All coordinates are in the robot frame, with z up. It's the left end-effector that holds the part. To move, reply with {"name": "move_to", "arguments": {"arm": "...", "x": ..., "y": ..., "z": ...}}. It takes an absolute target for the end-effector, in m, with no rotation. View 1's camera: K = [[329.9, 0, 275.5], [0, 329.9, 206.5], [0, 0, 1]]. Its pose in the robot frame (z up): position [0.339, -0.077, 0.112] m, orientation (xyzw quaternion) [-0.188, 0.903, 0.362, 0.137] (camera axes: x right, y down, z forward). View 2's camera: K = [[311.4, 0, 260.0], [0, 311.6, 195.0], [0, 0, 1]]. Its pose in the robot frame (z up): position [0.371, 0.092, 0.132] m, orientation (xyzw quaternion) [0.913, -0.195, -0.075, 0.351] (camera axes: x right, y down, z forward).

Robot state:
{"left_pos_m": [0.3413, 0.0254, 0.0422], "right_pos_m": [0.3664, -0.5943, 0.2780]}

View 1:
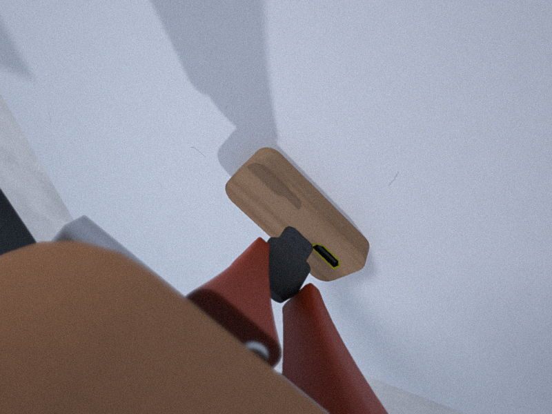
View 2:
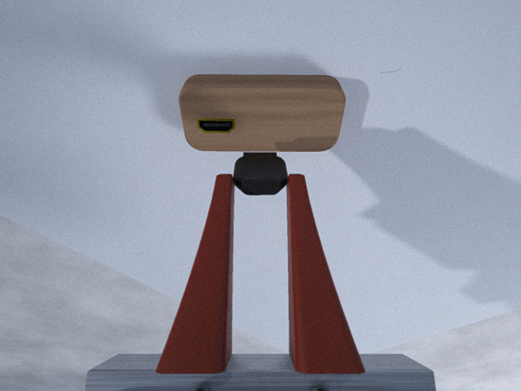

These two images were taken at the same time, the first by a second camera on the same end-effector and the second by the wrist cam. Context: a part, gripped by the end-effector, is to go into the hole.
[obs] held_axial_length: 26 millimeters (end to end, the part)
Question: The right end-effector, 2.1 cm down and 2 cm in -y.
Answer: {"name": "move_to", "arguments": {"arm": "right", "x": 0.3664, "y": -0.6143, "z": 0.2570}}
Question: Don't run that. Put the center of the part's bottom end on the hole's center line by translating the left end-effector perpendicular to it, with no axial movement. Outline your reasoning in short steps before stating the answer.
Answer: Now at [0.3413, 0.0254, 0.0422]
Move by [-0.0140, 0.0155, 0.0000]
x: 0.3413 - 0.0140 = 0.3273
y: 0.0254 + 0.0155 = 0.0409
z: 0.0422 + 0.0000 = 0.0422
So: {"name": "move_to", "arguments": {"arm": "left", "x": 0.3273, "y": 0.0409, "z": 0.0422}}
